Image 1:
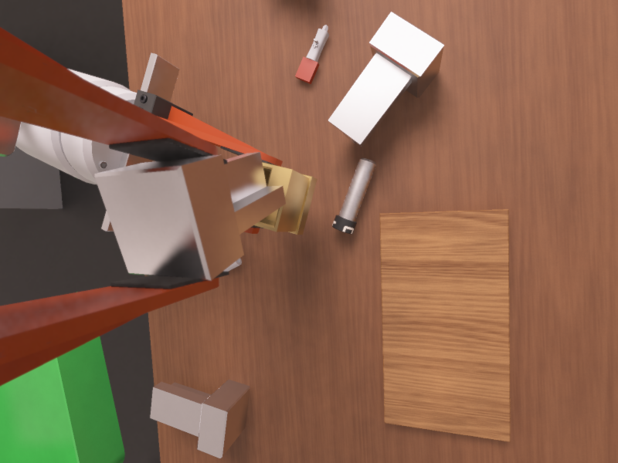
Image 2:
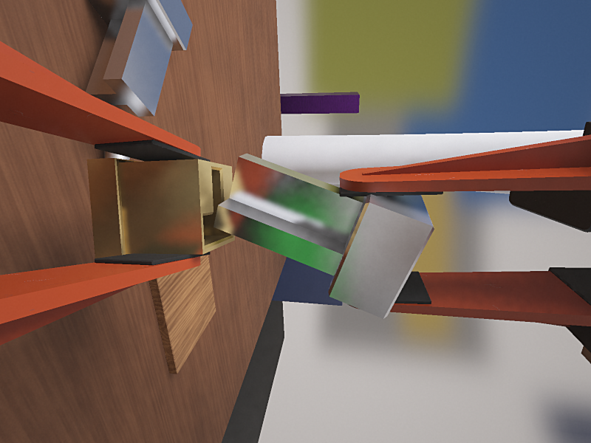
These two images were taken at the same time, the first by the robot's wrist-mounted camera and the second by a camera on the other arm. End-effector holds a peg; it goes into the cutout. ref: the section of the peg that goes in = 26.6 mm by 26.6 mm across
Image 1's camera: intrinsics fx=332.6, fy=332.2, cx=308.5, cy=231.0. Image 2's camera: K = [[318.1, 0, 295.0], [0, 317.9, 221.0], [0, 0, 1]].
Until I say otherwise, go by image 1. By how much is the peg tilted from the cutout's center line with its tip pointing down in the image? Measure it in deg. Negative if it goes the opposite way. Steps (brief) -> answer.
Tip at [258, 179]
50 mm back along its center line: [192, 208]
If it were straight, that would be at [198, 158]
The difference has a component of 50.2 px down in the image
At about 2.71 px/mm, that's 50.2 / 2.71 = 18.5 mm
Its rear end leans asin(18.5 / 50) = 22° that way, so its tip points up in the image
Answer: -22

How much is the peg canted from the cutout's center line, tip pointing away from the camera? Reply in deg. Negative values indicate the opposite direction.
0

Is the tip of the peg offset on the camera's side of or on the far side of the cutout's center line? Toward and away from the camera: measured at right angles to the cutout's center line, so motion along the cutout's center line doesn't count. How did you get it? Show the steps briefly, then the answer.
Image 1: tip at [258, 179], cutout at [256, 193]
Image 2: tip at [235, 186], cutout at [219, 205]
Let g be the gap along the axis, d the offset away from image 1's camera, and s the offset downward in image 1
s ≈ -7.4 mm
In image 1 it looks 0.5 mm out along the axis: 0.45 g + 0.89 d + 0.04 s = 0.5
In image 2 it looks 6.6 mm out along the axis: 0.92 g - 0.38 d = 6.6
Solving: g = 6.2 mm, d = -2.3 mm
Answer: Camera's side

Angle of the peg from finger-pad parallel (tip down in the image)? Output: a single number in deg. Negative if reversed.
-21

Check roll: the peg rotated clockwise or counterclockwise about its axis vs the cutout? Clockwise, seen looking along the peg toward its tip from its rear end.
Counterclockwise

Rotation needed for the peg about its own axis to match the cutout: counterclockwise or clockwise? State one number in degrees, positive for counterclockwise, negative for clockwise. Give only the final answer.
-16

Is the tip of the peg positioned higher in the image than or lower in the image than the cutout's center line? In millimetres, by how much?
Higher, 7.4 mm
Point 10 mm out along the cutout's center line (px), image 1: [247, 191]
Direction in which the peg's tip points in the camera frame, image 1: [0.37, -0.36, 0.86]
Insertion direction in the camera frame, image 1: [0.29, 0.00, 0.96]
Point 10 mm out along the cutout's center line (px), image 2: [243, 204]
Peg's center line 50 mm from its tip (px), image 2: [354, 232]
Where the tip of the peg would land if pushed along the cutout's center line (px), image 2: [220, 186]
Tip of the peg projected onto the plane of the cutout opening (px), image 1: [263, 180]

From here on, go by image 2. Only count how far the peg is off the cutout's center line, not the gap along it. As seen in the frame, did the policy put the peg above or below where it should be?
Above

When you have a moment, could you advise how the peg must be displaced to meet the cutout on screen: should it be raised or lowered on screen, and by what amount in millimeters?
Lowered, 7.3 mm
